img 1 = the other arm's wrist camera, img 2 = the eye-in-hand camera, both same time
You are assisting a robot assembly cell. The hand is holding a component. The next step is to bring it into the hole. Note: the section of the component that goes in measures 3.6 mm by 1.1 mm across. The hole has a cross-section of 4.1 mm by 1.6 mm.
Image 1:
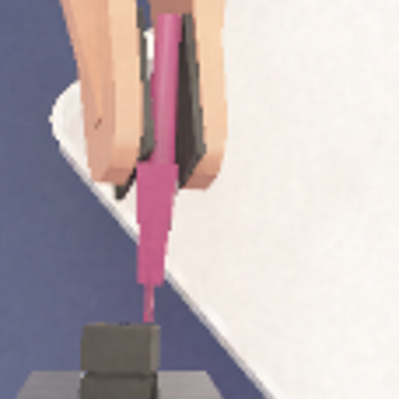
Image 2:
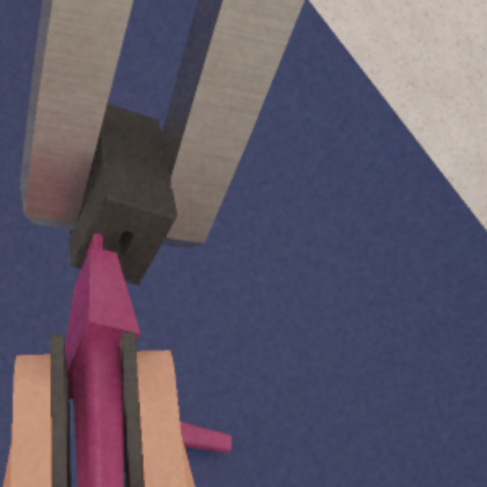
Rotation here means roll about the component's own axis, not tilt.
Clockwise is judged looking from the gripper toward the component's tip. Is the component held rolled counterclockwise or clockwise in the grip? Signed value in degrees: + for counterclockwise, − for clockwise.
-20

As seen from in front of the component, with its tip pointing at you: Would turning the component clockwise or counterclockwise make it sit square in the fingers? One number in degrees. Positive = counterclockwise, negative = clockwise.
-20

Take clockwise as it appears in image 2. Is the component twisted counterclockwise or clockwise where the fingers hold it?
clockwise
